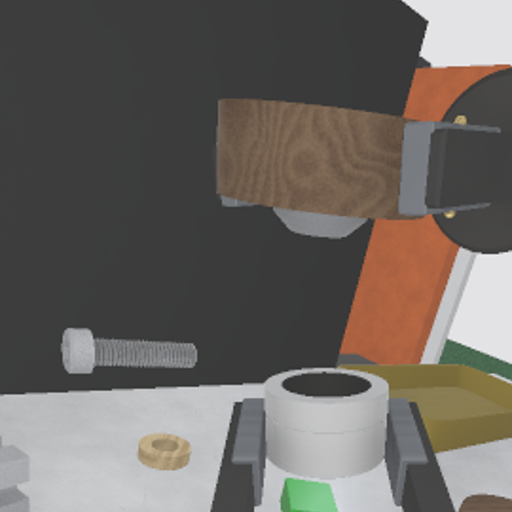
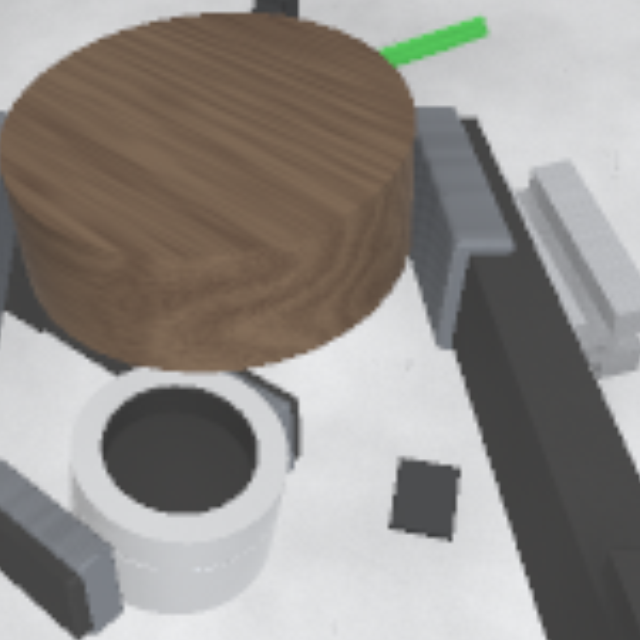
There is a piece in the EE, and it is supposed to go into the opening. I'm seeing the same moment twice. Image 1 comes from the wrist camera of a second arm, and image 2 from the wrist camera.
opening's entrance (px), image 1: [326, 383]
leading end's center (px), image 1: [318, 232]
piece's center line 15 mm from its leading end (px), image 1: [324, 173]
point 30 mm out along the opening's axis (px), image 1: [328, 286]
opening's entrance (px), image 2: [179, 446]
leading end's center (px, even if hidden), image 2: [220, 266]
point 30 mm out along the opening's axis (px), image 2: [191, 334]
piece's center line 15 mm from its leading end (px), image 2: [211, 191]
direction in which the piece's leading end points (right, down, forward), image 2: [0.11, 0.76, 0.63]
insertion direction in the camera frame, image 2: [-0.06, 0.75, 0.66]
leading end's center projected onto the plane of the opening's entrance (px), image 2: [198, 443]
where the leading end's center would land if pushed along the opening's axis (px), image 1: [316, 382]
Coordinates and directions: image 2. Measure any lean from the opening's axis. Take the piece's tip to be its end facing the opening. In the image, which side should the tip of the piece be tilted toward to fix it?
Left
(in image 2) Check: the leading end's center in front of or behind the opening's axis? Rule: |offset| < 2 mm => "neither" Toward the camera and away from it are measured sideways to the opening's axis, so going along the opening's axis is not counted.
neither
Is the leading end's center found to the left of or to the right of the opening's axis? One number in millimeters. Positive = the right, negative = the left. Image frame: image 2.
+3
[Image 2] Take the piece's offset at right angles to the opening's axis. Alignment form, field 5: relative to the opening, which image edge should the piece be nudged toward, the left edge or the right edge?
Left edge
